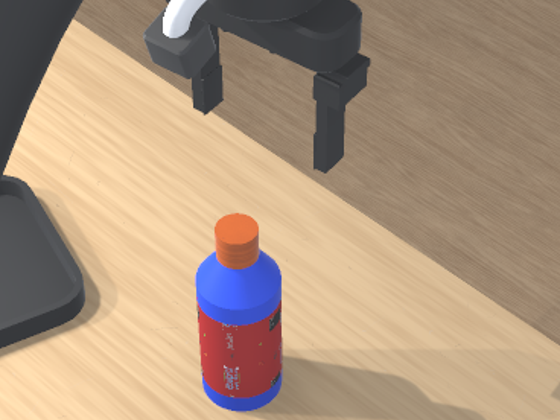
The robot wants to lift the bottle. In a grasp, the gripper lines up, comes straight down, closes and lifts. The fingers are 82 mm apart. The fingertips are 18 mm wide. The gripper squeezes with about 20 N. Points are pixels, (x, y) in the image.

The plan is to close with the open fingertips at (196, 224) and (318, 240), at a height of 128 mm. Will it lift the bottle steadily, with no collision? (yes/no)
no
